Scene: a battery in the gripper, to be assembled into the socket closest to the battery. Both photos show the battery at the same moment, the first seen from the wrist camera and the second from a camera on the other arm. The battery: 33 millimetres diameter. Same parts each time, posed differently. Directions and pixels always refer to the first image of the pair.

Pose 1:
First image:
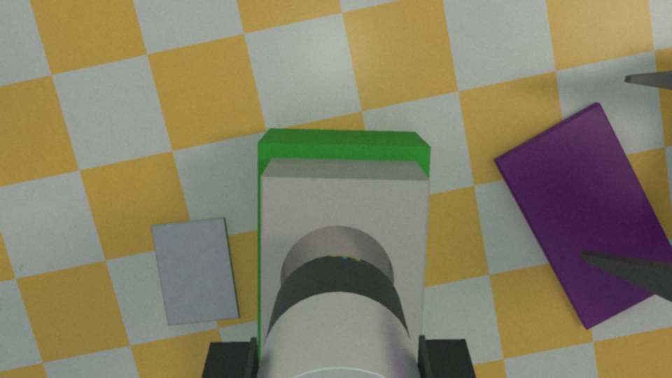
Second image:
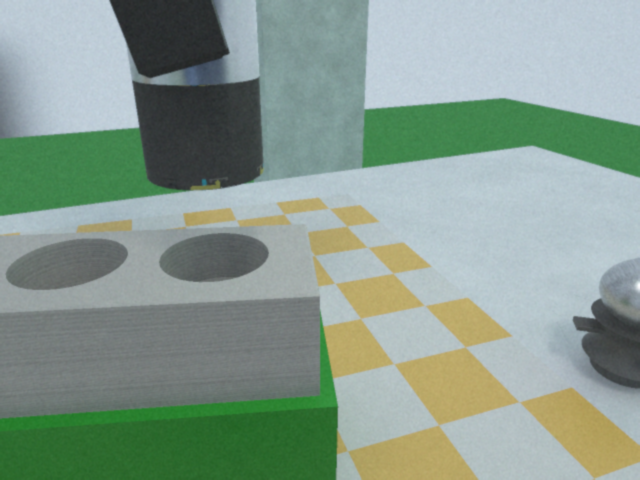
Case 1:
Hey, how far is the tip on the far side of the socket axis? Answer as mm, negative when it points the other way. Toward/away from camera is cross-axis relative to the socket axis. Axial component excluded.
0.0

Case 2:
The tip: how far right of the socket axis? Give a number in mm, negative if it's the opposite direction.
0.0

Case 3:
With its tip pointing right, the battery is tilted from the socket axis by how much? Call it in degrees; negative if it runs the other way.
0

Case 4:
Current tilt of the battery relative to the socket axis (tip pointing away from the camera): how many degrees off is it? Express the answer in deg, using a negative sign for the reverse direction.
0

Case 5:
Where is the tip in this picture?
[337, 316]

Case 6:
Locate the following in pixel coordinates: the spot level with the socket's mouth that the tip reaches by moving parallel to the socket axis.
[337, 280]

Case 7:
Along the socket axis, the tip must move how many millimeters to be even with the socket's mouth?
26.9 mm

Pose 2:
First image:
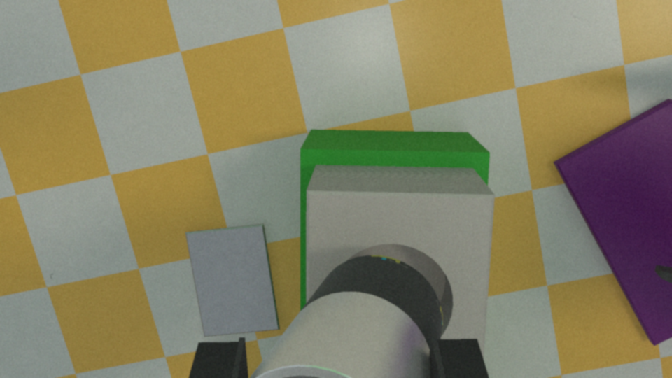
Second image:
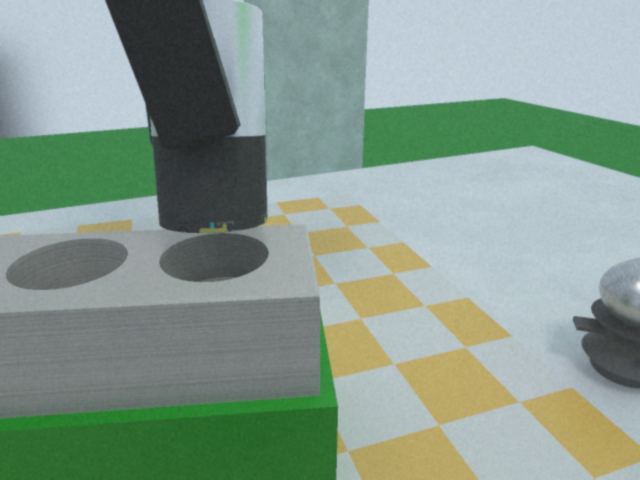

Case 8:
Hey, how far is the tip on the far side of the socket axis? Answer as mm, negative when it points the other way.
-0.8

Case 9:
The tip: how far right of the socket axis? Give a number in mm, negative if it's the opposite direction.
-3.5

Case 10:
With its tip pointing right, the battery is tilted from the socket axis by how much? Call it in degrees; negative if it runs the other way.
11

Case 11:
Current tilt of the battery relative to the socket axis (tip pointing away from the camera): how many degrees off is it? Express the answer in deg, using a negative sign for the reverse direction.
2

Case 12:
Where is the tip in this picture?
[377, 316]

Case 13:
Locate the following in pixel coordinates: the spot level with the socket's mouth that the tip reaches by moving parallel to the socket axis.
[376, 301]

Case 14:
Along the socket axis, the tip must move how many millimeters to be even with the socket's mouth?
9.8 mm

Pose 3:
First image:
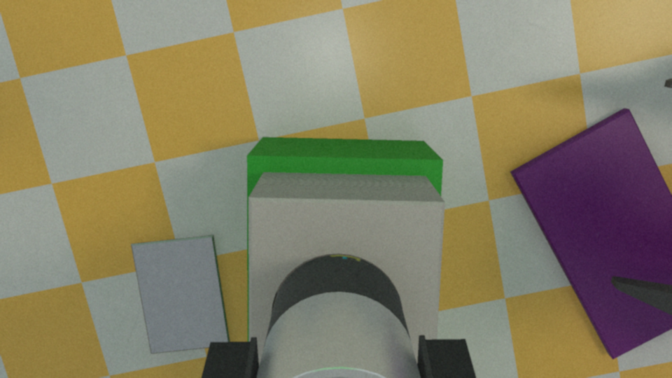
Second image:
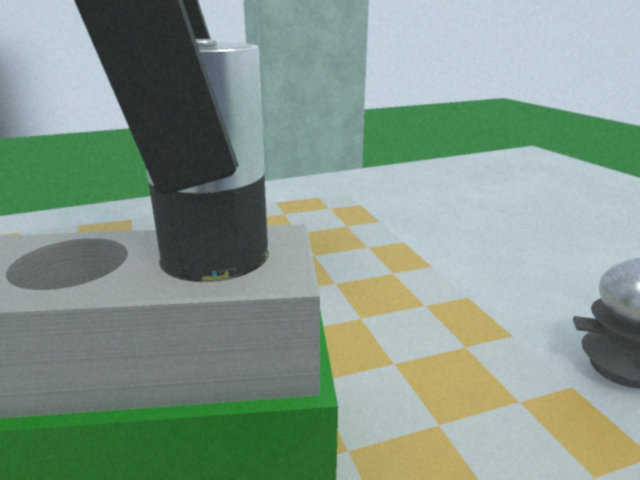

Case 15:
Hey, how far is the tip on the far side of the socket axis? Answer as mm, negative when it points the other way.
-0.2

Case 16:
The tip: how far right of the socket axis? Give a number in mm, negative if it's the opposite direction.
0.1

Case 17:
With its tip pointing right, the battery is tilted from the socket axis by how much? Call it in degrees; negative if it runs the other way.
0

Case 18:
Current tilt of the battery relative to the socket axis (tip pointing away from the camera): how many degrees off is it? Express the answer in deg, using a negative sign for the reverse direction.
0

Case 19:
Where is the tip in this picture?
[337, 316]

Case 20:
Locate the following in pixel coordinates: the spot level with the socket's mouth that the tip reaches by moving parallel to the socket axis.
[337, 316]

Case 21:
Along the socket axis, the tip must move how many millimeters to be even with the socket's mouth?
0.2 mm
